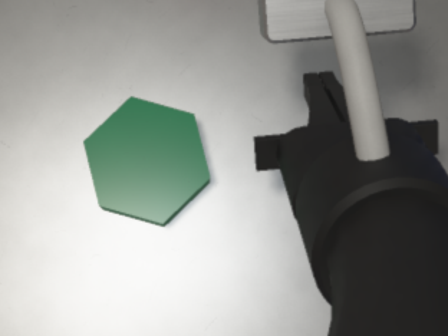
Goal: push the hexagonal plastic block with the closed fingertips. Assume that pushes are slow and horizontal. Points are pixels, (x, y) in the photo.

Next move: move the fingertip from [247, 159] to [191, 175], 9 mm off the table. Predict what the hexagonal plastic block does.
It slides, and turns clockwise by about 15° (seen from above).

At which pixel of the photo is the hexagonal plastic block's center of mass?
[147, 162]
